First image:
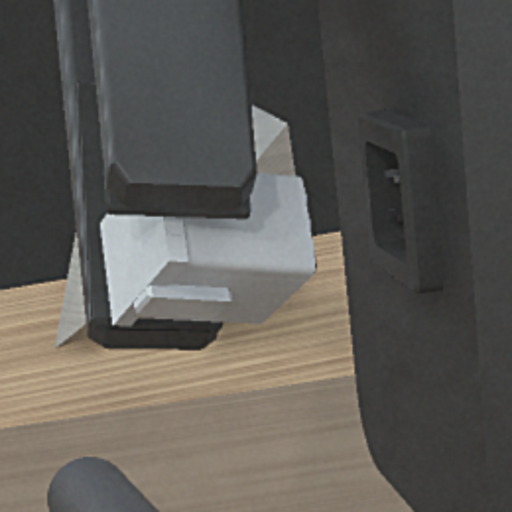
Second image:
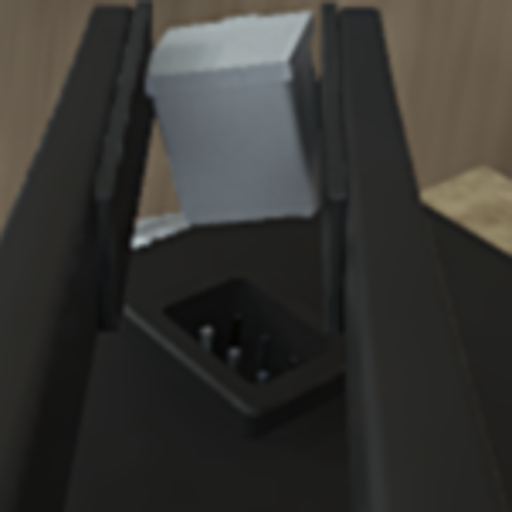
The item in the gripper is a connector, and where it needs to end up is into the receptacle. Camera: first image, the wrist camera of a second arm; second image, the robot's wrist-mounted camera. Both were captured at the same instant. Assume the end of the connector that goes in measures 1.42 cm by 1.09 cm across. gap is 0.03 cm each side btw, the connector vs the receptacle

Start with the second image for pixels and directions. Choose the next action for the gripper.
Tilt the connector's tail end 20.2° right, pivoting on its leading end. Twist it 33.4° clockwise, as seen from its tail end. Shift the connector 4.8 mm toward the camera. Then push it straight in.
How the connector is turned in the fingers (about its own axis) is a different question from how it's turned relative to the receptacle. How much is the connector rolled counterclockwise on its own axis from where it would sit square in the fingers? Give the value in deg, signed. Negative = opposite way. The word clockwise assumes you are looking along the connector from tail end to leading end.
-12.5
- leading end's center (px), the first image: (281, 252)
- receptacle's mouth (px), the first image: (385, 201)
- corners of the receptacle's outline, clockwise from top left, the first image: (364, 139), (397, 154), (407, 265), (373, 243)
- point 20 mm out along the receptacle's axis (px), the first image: (200, 226)
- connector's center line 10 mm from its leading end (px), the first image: (193, 245)
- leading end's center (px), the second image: (262, 192)
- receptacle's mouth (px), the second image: (247, 328)
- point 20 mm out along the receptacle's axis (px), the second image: (273, 147)
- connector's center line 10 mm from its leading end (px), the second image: (240, 103)
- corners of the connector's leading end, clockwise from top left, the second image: (211, 171), (338, 159), (318, 215), (181, 227)
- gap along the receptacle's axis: 12.4 mm
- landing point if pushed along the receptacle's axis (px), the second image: (246, 300)
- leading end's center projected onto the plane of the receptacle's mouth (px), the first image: (396, 236)
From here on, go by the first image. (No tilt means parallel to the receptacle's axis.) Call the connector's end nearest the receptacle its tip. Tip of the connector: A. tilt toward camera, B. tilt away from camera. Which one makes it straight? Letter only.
A
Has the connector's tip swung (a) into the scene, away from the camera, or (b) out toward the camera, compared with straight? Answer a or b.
a
